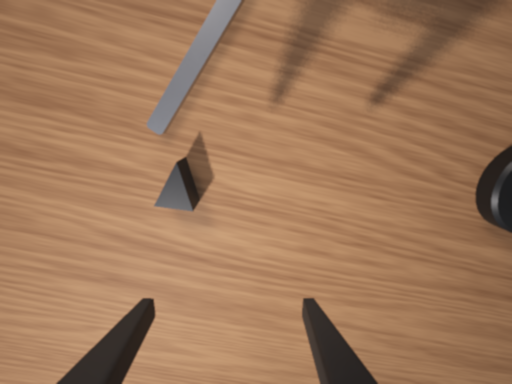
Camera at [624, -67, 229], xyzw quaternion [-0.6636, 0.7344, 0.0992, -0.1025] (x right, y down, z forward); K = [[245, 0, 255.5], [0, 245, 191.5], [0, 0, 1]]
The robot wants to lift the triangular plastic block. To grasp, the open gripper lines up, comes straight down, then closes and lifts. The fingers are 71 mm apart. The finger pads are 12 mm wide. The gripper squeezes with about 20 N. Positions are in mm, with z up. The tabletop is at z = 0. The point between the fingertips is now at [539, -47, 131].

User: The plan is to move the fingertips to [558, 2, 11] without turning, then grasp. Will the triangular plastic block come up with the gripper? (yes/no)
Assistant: yes

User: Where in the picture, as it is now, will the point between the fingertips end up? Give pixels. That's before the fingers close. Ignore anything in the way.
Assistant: [185, 201]

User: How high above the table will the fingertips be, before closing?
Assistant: 11 mm
